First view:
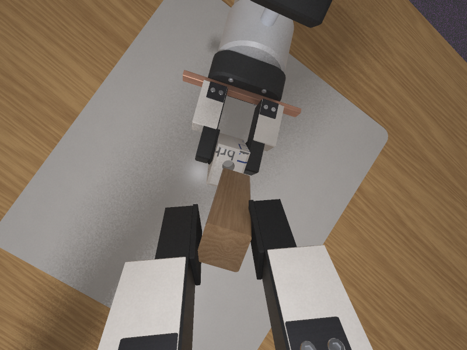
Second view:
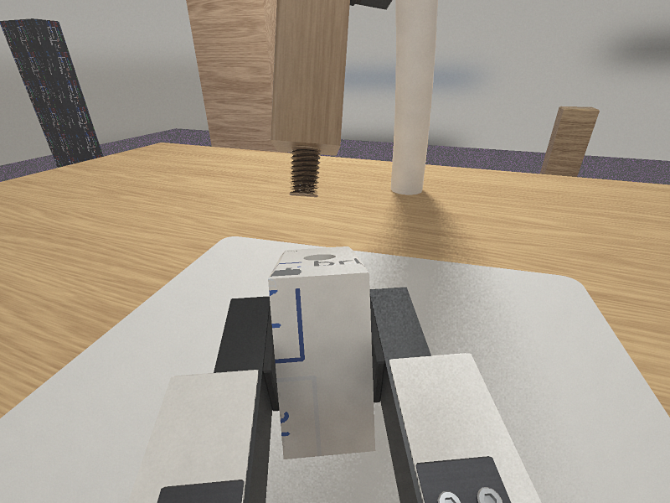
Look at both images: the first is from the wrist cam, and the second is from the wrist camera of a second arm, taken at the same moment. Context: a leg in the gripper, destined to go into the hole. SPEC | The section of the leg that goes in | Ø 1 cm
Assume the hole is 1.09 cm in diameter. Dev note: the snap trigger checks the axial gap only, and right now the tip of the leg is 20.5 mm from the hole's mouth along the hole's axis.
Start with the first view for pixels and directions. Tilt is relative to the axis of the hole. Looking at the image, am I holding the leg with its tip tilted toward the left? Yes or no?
No
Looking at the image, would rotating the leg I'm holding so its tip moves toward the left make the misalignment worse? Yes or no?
No
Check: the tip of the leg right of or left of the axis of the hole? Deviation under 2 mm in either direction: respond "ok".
Right
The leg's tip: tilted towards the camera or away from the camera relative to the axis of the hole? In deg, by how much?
Away, 2°
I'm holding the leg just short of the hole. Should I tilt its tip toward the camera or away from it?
Toward the camera.
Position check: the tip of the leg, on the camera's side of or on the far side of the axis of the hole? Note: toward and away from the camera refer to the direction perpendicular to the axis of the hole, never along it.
Far side
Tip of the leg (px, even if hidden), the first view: [233, 177]
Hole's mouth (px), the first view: [228, 166]
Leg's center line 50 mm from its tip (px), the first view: [229, 205]
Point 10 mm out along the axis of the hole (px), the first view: [229, 169]
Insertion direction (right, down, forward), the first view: [-0.07, -0.34, 0.94]
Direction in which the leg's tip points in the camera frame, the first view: [0.06, -0.33, 0.94]
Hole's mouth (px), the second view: [319, 257]
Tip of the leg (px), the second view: [303, 196]
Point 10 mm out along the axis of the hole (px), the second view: [317, 227]
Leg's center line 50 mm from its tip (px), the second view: [312, 34]
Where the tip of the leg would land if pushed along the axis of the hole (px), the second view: [307, 257]
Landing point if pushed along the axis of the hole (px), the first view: [232, 169]
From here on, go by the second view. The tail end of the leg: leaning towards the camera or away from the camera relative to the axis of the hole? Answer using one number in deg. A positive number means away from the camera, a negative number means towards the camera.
2
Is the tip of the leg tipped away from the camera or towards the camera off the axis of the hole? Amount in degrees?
Towards, 2°
